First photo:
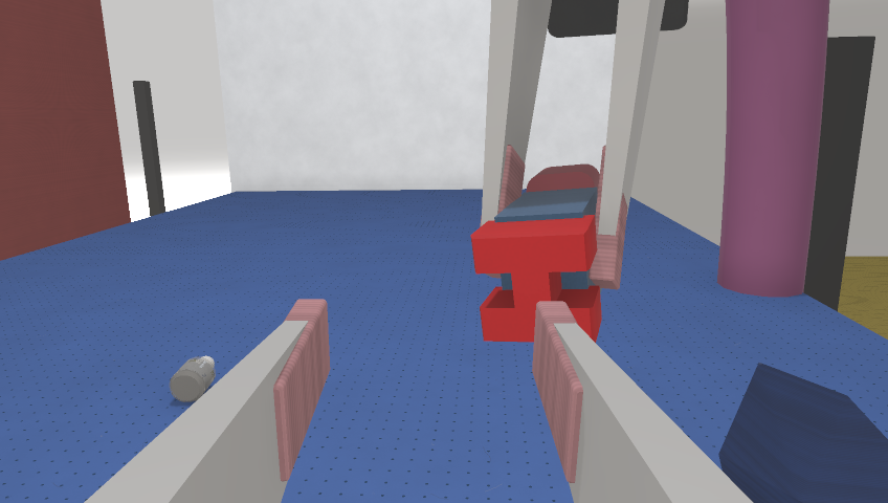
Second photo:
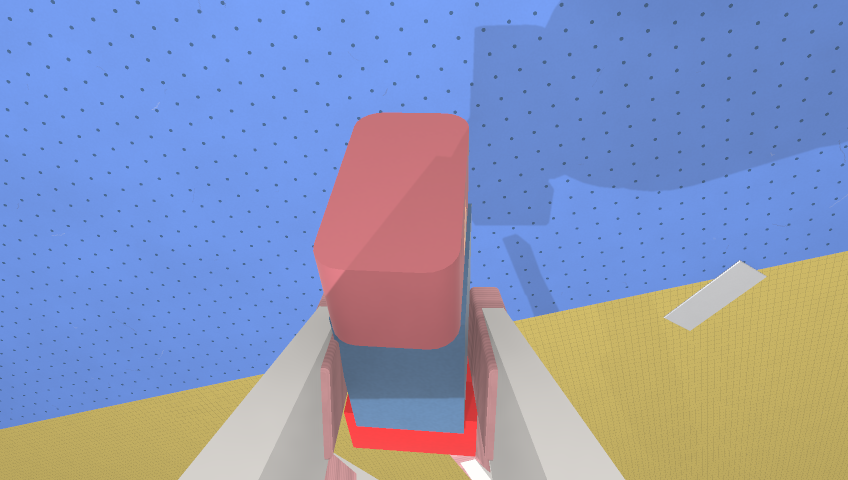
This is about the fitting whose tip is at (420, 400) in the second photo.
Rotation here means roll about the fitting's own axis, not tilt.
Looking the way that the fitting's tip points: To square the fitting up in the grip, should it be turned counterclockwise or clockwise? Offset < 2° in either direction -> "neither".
counterclockwise
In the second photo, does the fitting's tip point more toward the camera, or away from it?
away
